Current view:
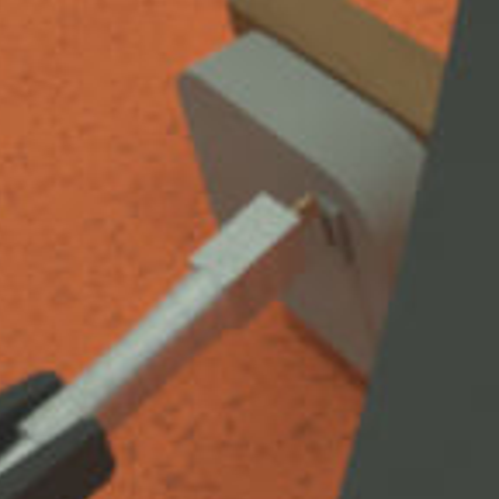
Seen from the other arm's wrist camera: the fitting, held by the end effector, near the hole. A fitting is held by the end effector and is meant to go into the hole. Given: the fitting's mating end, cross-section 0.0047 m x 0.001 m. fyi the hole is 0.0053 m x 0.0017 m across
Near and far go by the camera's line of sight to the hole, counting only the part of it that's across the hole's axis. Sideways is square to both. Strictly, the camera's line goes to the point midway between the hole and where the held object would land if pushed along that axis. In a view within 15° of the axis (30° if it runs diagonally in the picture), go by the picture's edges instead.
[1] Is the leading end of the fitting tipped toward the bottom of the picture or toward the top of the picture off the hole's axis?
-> up
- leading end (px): [315, 202]
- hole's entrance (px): [328, 231]

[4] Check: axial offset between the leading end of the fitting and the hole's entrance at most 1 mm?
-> yes
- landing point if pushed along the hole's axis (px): [317, 201]
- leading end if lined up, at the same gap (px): [326, 232]
